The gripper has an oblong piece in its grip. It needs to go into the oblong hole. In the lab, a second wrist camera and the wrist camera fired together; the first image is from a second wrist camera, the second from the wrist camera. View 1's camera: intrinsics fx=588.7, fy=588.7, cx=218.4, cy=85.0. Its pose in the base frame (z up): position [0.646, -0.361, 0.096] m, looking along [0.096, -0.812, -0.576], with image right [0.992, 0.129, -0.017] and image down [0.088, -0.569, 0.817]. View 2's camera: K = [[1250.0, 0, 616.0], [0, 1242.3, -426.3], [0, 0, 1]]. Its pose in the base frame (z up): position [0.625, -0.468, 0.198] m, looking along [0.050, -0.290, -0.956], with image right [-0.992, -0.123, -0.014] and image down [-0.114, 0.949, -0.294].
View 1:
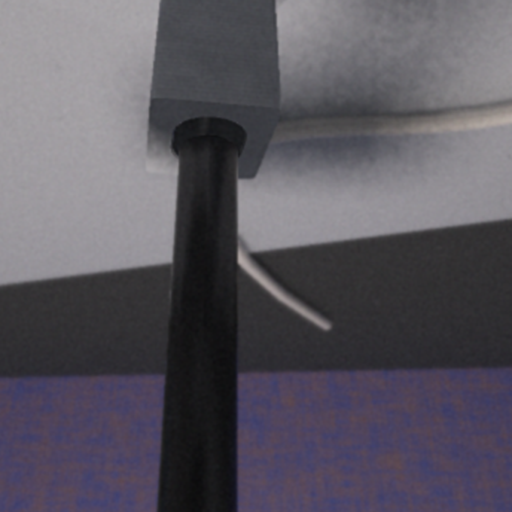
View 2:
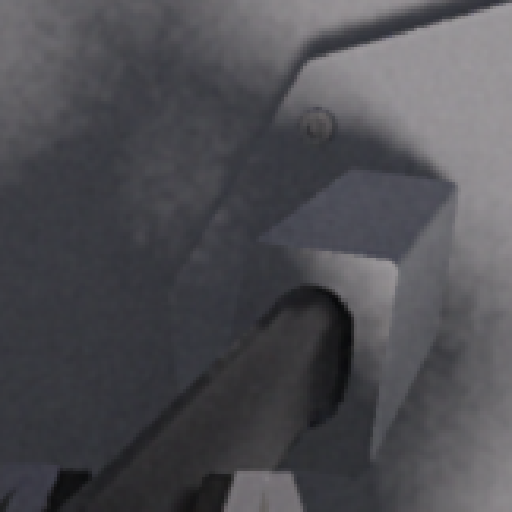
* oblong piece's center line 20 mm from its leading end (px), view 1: (203, 317)
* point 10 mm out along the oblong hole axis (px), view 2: (277, 391)
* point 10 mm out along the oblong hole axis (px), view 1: (205, 217)
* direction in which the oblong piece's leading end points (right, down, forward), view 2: [0.01, 0.30, 0.95]
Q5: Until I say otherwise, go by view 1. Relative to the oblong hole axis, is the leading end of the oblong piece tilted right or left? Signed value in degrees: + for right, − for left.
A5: 0
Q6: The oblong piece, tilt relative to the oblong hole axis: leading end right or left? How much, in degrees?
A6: 0 degrees
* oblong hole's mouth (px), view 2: (305, 357)
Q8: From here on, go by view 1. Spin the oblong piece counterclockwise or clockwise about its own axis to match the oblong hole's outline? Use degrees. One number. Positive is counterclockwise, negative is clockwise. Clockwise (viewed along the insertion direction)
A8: -6
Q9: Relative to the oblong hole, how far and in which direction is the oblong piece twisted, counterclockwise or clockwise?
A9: It's twisted 6° counterclockwise.
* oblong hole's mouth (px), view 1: (208, 143)
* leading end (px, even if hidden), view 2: (302, 348)
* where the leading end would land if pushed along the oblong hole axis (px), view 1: (208, 147)
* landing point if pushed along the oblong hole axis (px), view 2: (305, 345)
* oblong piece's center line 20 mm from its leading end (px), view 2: (241, 420)
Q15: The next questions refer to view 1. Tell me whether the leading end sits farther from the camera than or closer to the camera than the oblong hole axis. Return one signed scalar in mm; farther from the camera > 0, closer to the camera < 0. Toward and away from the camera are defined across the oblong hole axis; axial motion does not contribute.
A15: 1.0
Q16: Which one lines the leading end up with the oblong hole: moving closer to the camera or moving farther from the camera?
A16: closer
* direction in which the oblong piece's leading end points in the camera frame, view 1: [0.02, -0.82, 0.57]
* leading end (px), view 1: (208, 154)
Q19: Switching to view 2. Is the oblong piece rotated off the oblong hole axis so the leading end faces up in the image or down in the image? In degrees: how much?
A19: 0 degrees
